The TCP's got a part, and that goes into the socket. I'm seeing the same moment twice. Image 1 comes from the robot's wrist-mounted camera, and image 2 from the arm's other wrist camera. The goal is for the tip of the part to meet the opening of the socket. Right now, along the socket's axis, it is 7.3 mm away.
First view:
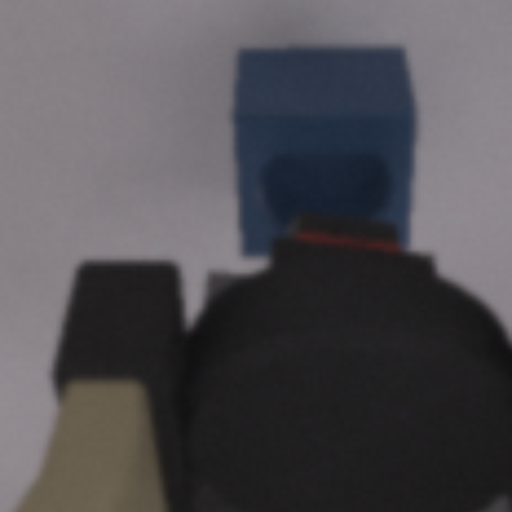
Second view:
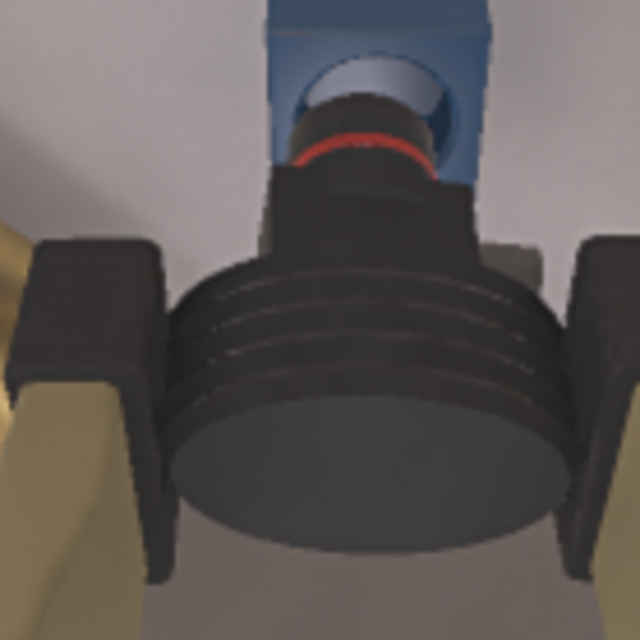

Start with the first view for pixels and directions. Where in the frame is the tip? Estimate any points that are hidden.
(342, 244)
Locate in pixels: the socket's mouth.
(325, 190)
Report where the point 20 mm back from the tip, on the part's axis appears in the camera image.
(350, 339)
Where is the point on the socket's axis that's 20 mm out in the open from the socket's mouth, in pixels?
(330, 295)
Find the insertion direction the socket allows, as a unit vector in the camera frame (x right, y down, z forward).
[-0.03, -0.68, 0.73]
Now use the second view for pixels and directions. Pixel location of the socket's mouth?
(376, 127)
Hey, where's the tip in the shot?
(359, 145)
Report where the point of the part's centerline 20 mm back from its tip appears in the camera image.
(365, 304)
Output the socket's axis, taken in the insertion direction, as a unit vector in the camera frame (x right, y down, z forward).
[0.00, -0.69, 0.73]
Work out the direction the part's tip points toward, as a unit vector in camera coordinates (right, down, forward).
[-0.01, -0.78, 0.62]
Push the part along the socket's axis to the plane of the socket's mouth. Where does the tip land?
(358, 103)
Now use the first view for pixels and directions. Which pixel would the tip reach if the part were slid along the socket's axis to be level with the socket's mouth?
(340, 208)
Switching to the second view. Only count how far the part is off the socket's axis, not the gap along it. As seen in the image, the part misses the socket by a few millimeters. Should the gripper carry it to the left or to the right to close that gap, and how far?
To the right, 1.7 mm
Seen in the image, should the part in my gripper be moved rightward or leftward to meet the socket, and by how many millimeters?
Rightward, 1.7 mm
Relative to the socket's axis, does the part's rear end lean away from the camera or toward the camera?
away
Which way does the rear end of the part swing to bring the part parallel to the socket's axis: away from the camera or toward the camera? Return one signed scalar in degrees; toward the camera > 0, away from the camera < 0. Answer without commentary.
8
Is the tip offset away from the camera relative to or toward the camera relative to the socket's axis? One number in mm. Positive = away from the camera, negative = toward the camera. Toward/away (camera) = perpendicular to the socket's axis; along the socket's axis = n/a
-3.0
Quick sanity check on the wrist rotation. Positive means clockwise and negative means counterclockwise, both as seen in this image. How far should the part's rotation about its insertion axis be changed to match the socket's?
-9°
